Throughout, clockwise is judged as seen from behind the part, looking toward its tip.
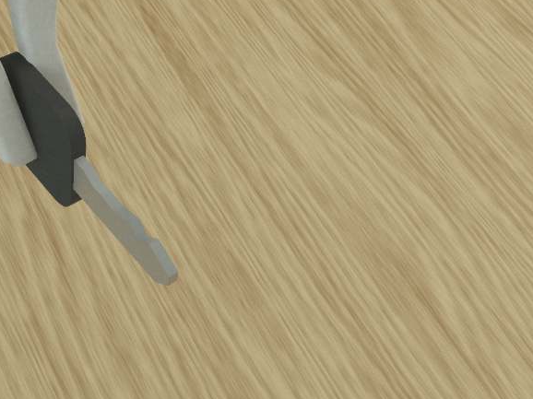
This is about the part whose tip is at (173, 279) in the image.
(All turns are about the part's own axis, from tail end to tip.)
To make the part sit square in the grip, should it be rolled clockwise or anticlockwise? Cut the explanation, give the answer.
clockwise
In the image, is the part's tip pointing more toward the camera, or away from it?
toward
